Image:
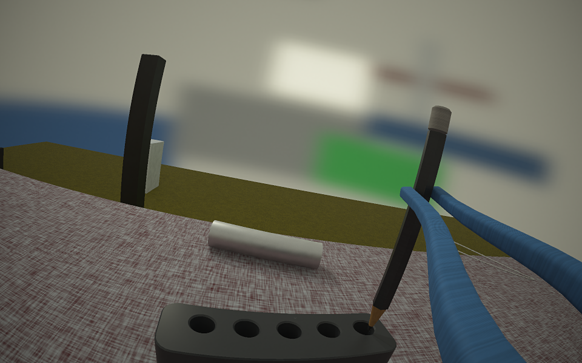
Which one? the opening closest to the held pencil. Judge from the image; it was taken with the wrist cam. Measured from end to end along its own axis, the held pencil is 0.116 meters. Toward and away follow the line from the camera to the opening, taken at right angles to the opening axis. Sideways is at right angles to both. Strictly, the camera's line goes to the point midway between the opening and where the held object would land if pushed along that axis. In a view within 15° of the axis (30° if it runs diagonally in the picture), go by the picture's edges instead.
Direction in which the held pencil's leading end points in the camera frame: [-0.23, 0.96, 0.17]
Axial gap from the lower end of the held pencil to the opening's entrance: 0.2 mm
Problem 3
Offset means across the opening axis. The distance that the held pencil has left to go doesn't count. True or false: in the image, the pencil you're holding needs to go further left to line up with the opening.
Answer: True
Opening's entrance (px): [364, 327]
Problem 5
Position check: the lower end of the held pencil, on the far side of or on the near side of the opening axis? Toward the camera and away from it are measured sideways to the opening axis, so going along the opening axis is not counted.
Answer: Near side
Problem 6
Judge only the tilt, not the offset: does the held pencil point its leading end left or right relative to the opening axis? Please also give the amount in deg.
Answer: Left, 1°
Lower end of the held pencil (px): [368, 331]
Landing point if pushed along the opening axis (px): [368, 331]
